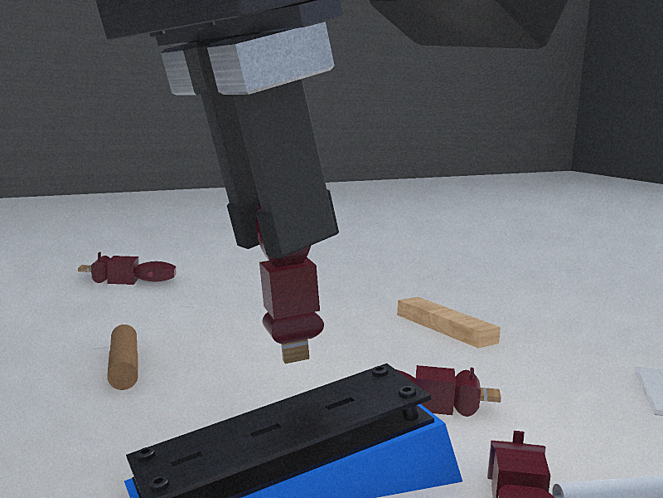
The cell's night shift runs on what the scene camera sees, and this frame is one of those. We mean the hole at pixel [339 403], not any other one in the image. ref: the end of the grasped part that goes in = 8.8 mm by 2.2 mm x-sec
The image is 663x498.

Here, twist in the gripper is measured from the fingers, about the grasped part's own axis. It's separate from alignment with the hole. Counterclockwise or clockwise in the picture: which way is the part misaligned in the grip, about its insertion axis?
clockwise

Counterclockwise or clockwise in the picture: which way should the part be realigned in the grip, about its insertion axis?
counterclockwise

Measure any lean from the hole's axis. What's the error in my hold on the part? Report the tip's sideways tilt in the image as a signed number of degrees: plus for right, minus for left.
-5°

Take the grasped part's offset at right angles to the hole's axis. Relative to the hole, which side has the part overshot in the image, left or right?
Left

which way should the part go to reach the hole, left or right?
right

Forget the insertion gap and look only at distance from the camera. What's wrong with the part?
Too far from the camera.

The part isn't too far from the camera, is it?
Yes, it is.

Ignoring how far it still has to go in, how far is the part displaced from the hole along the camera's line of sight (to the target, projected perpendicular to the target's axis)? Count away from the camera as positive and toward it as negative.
+14.8 mm
